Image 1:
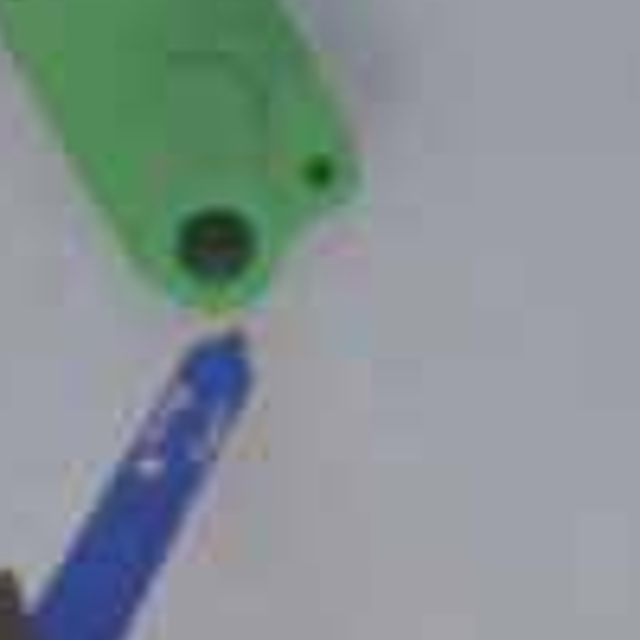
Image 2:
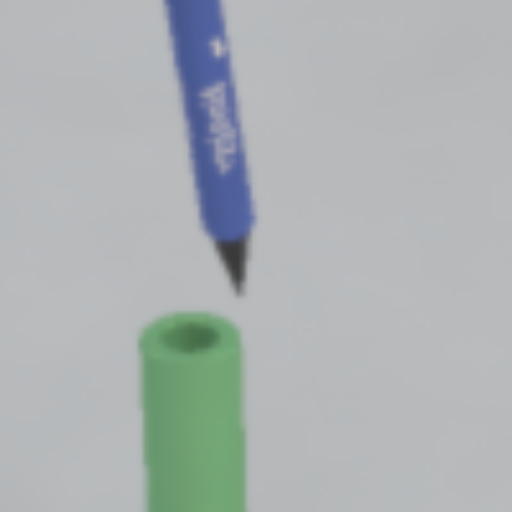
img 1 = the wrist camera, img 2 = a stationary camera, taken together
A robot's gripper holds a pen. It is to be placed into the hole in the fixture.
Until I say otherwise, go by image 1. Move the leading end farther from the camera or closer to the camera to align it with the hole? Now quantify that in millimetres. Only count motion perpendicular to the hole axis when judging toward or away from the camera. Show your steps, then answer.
Image 1: leading end at (241, 331), hole at (216, 247)
Image 2: leading end at (240, 294), hole at (190, 336)
Let g be the gap along the axis, d the offset away from image 1's camera, and s the offset to the right in image 1
s ≈ 1.1 mm
In image 1 it looks 8.9 mm out along the axis: 0.32 g + 0.95 d - 0.01 s = 8.9
In image 2 it looks 5.6 mm out along the axis: 0.86 g - 0.06 d + 0.5 s = 5.6
Solving: g = 6.4 mm, d = 7.2 mm
So: closer, 7.2 mm

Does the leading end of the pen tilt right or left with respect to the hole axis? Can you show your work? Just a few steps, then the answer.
Leading end at (241, 331)
50 mm back along its center line: (140, 513)
If it were straight, that would be at (276, 535)
The difference has a component of 130.1 px left
At about 11.49 px/mm, that's 130.1 / 11.49 = 11.3 mm
Its back end leans asin(11.3 / 50) = 13° that way, so its leading end points right
So: right

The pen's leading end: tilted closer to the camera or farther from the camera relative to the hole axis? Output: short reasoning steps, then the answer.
Leading end at (241, 331)
50 mm back along its center line: (140, 513)
If it were straight, that would be at (276, 535)
The difference has a component of 38.2 px closer to the camera
At about 10.41 px/mm, that's 38.2 / 10.41 = 3.7 mm
Its back end leans asin(3.7 / 50) = 4° that way, so its leading end points farther from the camera
So: farther
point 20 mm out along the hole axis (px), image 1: (227, 313)
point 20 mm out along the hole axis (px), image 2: (185, 213)
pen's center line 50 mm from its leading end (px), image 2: (196, 24)
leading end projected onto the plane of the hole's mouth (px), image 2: (241, 333)
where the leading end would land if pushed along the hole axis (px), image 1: (237, 310)
